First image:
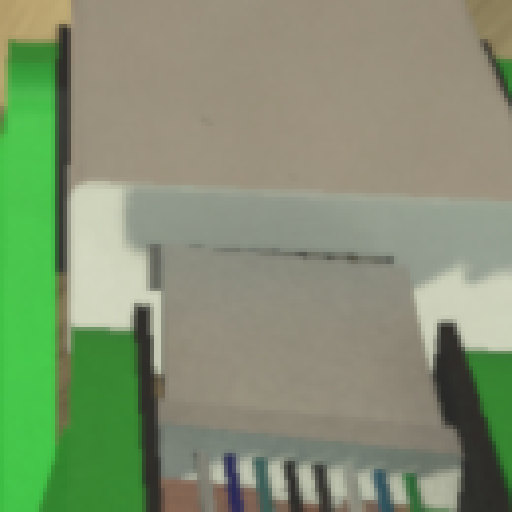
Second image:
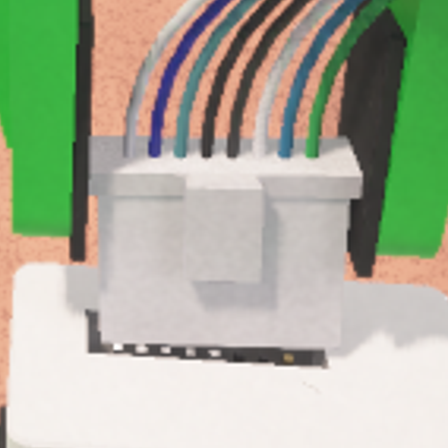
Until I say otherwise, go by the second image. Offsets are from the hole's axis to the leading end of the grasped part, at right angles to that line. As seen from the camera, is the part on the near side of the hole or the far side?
far

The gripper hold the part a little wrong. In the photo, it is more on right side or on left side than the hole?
Right side

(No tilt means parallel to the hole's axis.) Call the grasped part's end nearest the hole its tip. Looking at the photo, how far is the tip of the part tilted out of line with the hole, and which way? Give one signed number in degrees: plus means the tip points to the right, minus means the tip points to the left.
3°
